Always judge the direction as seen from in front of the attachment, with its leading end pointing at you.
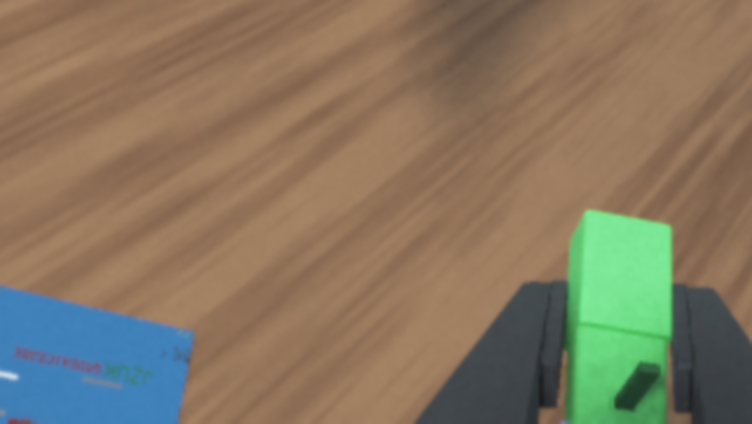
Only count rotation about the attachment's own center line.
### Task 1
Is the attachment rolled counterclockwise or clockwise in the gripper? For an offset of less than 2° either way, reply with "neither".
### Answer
Counterclockwise
